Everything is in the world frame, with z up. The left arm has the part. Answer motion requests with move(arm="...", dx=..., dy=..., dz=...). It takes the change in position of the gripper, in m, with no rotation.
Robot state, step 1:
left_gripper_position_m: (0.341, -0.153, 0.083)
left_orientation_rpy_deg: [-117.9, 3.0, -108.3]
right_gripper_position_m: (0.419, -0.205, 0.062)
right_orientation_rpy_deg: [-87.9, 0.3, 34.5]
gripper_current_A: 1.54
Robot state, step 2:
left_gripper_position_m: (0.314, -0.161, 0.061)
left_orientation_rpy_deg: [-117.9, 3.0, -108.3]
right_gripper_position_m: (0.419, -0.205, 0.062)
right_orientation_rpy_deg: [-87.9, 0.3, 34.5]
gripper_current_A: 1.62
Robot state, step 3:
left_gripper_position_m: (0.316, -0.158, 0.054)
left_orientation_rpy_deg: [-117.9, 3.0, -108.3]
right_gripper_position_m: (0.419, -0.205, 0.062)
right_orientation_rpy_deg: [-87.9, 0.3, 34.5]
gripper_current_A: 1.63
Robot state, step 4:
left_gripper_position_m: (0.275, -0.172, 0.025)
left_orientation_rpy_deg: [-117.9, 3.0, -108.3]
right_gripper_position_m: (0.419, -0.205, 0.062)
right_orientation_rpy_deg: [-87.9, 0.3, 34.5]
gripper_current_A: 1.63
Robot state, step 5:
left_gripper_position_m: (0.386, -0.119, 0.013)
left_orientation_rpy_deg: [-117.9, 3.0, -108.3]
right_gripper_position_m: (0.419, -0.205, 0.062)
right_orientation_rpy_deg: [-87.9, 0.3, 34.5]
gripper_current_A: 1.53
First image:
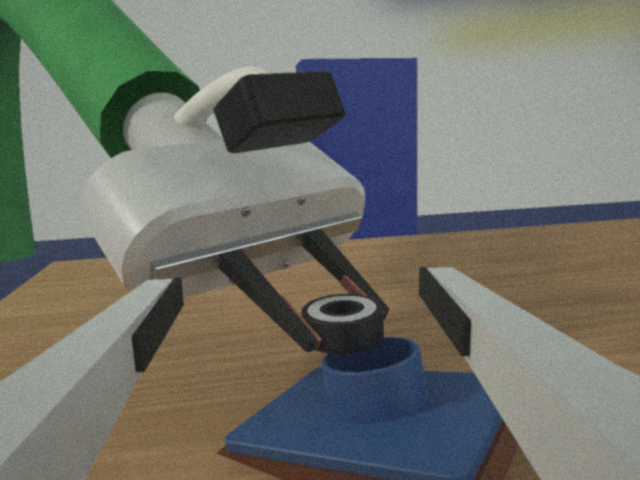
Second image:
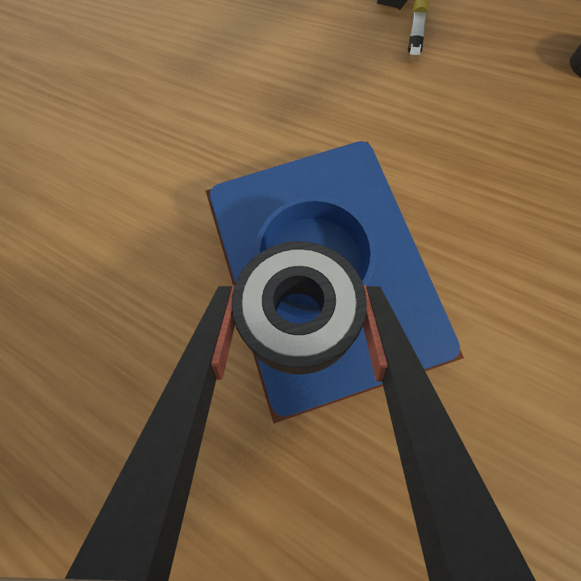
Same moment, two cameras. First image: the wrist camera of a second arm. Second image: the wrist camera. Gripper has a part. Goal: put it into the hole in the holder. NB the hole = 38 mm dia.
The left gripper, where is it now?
(0.386, -0.119, 0.013)

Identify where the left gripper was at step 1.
(0.341, -0.153, 0.083)
